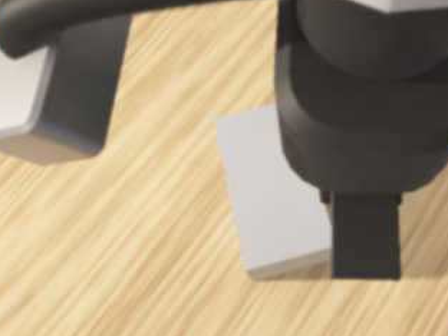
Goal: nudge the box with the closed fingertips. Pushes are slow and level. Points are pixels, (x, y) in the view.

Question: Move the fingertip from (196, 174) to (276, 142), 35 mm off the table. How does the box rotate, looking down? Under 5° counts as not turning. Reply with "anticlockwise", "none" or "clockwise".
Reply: clockwise
